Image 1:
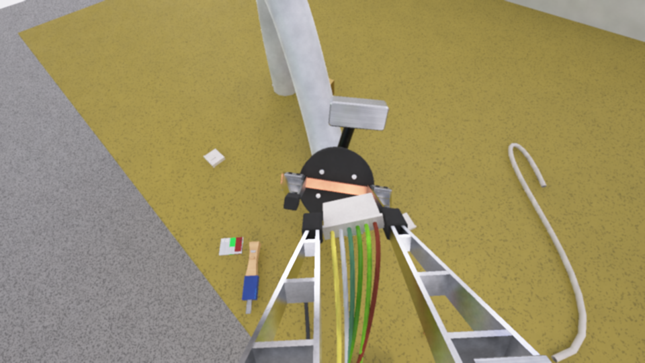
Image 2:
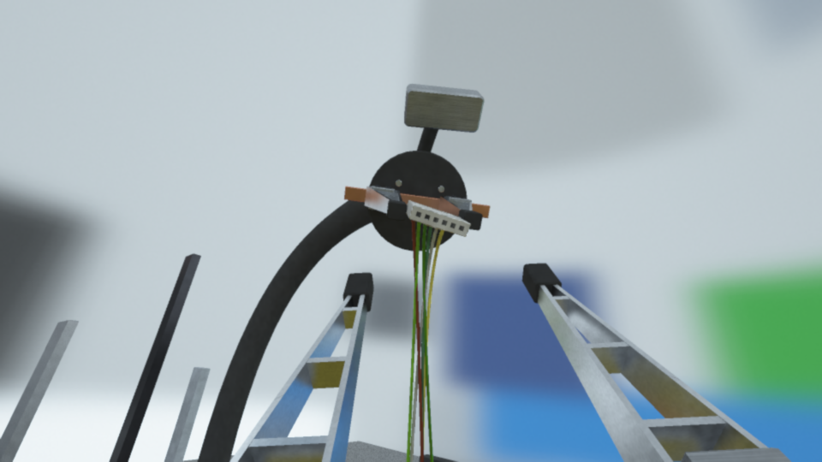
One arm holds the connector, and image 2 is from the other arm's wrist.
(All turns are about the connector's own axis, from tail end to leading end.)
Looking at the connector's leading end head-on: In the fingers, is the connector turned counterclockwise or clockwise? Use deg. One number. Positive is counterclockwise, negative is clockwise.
-10.5

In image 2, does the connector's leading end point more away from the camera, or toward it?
toward
